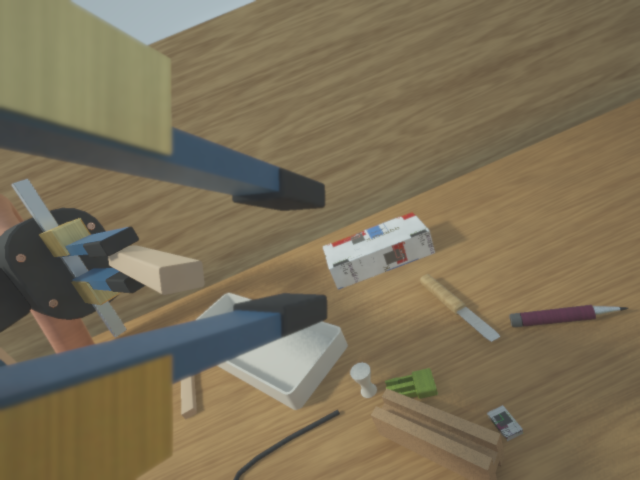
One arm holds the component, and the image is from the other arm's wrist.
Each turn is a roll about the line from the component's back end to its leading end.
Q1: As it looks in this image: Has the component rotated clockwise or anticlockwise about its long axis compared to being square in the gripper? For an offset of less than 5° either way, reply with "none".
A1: clockwise
